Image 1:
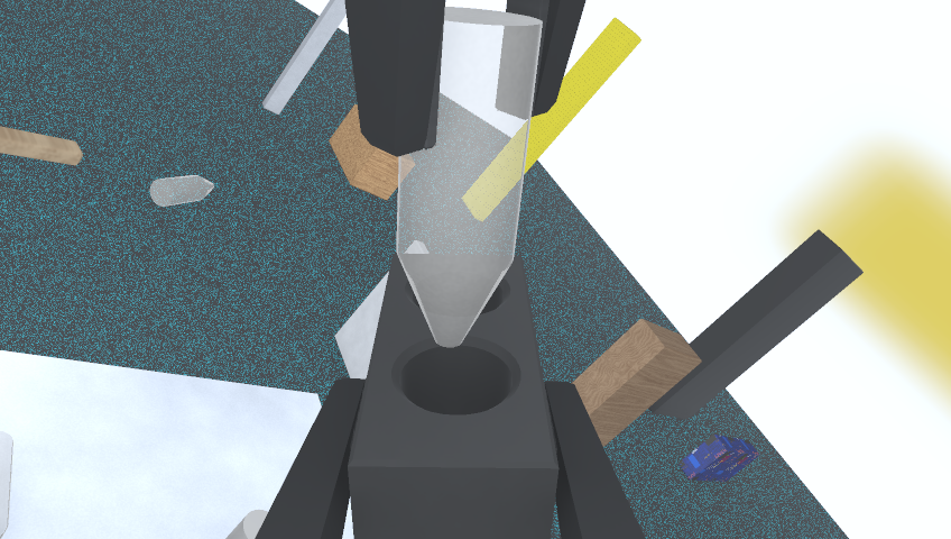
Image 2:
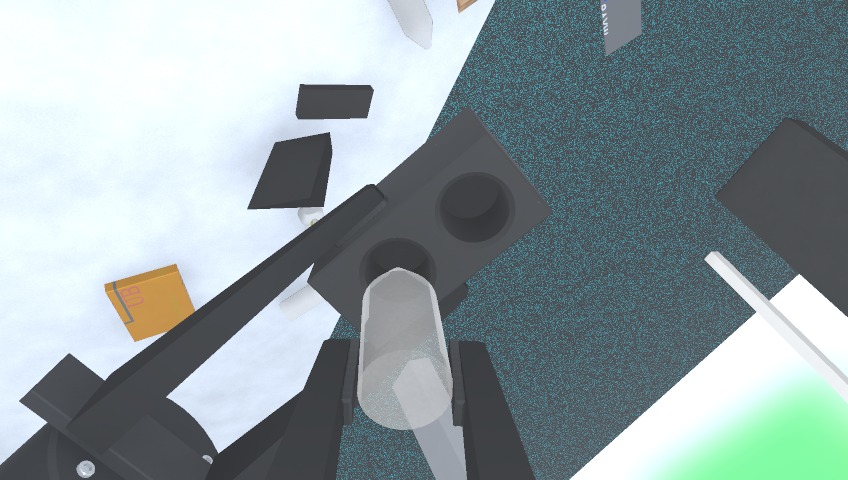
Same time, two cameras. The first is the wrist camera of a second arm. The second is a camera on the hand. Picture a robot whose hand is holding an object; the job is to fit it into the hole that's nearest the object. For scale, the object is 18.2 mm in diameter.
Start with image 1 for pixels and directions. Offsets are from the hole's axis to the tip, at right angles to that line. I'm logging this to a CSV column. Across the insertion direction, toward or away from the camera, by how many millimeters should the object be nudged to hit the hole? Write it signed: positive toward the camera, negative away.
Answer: 1.5
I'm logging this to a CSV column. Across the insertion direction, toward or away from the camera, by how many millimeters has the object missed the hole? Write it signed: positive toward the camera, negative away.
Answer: -1.5
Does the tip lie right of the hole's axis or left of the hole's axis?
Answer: Left
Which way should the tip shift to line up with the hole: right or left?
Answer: Right
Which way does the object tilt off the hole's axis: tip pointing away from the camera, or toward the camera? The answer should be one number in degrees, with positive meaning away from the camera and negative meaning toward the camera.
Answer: -1.1
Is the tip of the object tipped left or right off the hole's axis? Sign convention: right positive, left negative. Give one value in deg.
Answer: -3.1
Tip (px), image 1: [448, 339]
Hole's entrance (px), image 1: [456, 371]
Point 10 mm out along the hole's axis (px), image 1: [457, 321]
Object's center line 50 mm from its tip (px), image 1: [472, 19]
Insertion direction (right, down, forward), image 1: [-0.03, 0.88, 0.47]
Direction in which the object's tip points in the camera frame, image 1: [-0.08, 0.89, 0.46]
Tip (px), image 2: [398, 275]
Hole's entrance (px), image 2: [397, 274]
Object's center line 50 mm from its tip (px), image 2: [405, 389]
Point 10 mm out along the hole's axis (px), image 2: [396, 289]
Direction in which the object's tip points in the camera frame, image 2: [-0.07, -0.38, 0.92]
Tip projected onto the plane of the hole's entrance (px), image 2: [398, 267]
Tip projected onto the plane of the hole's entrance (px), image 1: [448, 365]
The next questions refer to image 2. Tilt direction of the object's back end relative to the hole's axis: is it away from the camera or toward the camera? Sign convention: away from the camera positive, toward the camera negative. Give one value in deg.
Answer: 1.4
